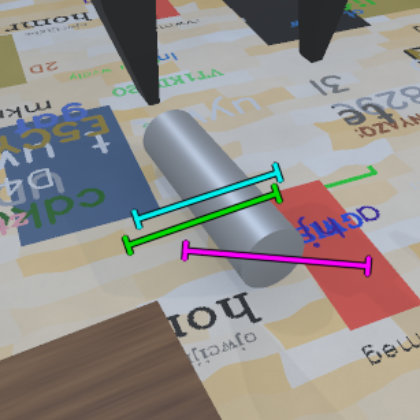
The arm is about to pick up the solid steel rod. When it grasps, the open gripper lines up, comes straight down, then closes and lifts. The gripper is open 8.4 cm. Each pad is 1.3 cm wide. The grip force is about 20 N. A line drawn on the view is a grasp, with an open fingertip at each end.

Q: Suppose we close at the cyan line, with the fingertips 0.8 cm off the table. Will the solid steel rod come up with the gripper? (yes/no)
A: yes
